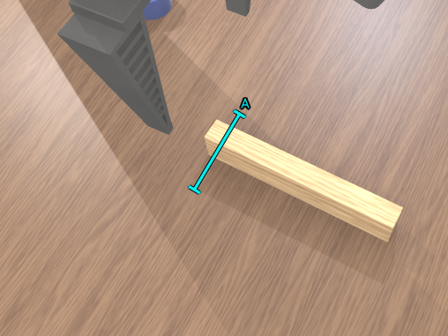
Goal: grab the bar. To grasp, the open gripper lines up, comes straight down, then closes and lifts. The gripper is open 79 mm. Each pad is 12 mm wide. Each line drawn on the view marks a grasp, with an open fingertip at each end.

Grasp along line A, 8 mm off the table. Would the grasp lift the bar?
Yes
